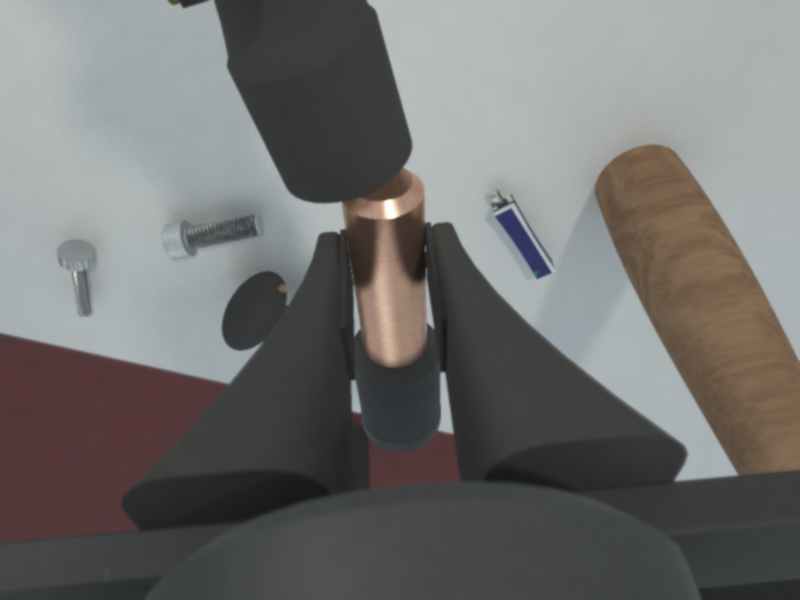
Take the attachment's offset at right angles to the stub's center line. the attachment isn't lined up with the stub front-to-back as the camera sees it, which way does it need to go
forward, toward the camera

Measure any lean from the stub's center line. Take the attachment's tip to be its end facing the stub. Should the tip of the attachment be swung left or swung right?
It should be swung left.

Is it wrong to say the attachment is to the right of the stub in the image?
Yes

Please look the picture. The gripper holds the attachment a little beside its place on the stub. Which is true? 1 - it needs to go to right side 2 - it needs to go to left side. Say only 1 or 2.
1
